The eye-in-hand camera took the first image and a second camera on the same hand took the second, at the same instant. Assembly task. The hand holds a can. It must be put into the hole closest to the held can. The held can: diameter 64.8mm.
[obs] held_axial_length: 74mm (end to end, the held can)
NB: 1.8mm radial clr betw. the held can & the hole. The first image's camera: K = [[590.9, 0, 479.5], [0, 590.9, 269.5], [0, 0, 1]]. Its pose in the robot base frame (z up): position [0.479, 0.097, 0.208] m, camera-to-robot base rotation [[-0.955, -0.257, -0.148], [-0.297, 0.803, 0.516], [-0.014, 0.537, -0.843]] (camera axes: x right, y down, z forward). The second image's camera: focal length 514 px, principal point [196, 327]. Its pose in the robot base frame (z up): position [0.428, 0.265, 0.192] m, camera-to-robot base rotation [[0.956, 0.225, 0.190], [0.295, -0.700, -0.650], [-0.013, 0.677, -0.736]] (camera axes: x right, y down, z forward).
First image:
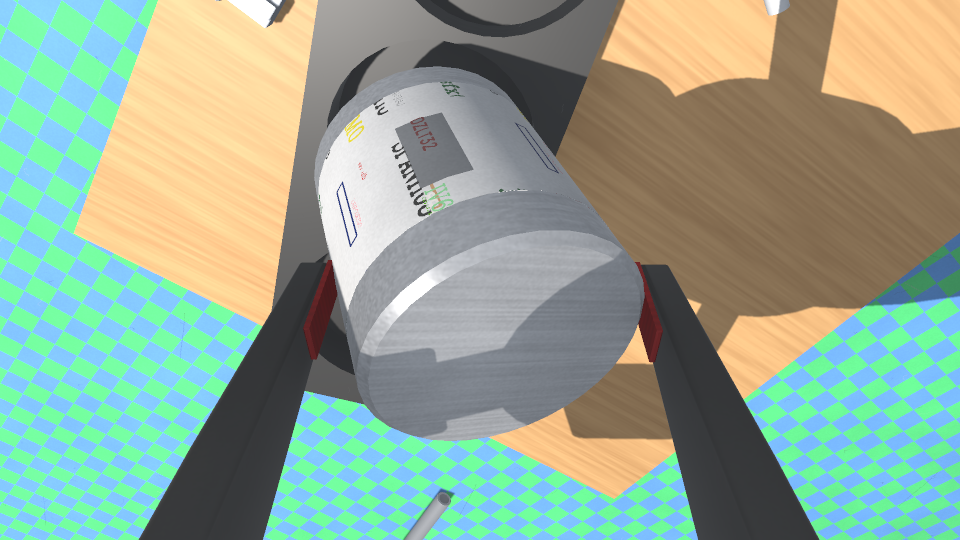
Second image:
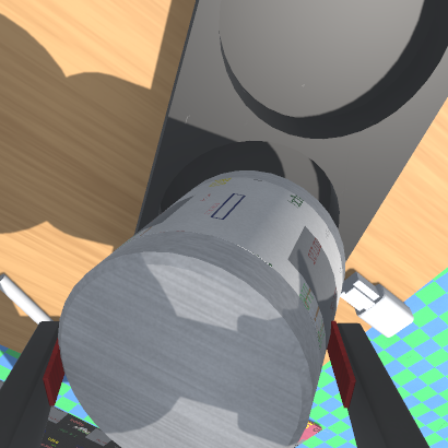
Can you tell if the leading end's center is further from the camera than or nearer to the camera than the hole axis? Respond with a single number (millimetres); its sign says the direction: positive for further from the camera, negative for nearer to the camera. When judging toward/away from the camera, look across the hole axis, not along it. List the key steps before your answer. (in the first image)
The first image: leading end at [425, 168], hole at [431, 149]
The second image: leading end at [251, 262], hole at [247, 229]
Let g be the gap along the axis, d the offset away from the first image's camera, and s the offset to the right in the first image
s ≈ -0.5 mm
In the first image it looks 6.1 mm out along the axis: 0.37 g + 0.93 d = 6.1
In the second image it looks 11.5 mm out along the axis: 0.53 g - 0.77 d - 0.34 s = 11.5
Solving: g = 19.6 mm, d = -1.2 mm
=> -1.2
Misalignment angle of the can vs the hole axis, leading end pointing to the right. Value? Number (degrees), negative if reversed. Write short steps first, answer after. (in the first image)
Leading end at [425, 168]
50 mm back along its center line: [476, 280]
If it were straight, that would be at [404, 254]
The difference has a component of 76.8 px to the right
At about 4.27 px/mm, that's 76.8 / 4.27 = 18.0 mm
Its rear end leans asin(18.0 / 50) = 21° that way, so its leading end points to the left
=> -21
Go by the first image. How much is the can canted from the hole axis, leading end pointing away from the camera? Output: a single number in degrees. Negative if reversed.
-6
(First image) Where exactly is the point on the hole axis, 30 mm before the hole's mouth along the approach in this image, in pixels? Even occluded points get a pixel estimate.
[422, 187]
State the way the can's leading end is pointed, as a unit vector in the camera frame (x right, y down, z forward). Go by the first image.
[-0.31, -0.66, 0.69]
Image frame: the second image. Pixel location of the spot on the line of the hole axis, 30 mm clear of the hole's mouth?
[253, 277]
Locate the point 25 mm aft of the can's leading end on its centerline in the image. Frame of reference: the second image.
[231, 292]
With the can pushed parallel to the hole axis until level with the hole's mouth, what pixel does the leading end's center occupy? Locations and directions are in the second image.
[247, 232]
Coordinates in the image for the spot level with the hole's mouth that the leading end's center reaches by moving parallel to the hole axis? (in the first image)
[430, 145]
